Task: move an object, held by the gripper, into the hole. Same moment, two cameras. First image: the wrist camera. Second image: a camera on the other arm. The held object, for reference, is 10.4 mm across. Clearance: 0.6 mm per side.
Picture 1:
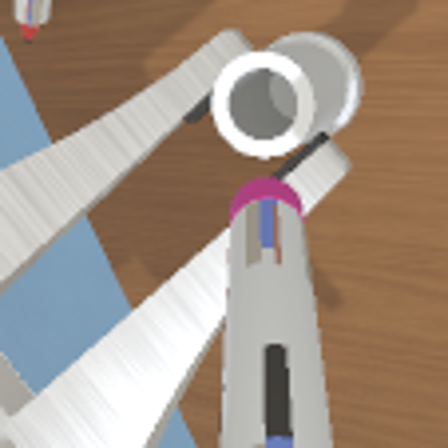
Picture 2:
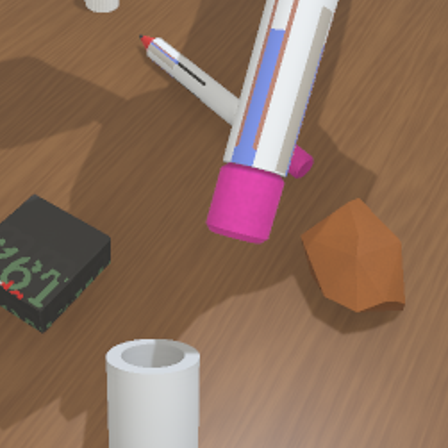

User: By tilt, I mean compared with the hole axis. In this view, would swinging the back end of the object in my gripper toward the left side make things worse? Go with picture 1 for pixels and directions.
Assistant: No

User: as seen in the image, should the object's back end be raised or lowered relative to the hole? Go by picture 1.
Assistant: it should be raised.

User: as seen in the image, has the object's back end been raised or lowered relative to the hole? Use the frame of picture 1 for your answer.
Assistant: it's been lowered.

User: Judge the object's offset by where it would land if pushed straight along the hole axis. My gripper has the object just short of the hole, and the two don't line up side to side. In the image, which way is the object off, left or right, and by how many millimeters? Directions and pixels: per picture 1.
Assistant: Right, 6 mm

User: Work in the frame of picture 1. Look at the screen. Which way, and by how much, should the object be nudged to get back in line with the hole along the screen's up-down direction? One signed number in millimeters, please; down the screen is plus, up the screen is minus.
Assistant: -13 mm

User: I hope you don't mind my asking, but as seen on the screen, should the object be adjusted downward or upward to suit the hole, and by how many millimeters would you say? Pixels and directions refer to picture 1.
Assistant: Upward, 13 mm
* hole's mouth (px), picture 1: (262, 104)
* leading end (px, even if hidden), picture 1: (266, 210)
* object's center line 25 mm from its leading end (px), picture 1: (269, 271)
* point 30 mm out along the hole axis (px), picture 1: (212, 124)
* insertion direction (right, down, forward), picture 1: [0.25, -0.04, 0.97]
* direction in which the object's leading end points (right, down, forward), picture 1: [0.01, -0.17, 0.98]
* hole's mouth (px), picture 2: (152, 355)
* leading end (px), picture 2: (235, 237)
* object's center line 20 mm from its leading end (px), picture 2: (269, 113)
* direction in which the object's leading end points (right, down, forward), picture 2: [-0.25, 0.95, 0.19]
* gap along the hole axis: 22 mm
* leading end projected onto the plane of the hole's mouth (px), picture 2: (231, 363)
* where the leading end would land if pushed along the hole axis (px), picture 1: (299, 186)
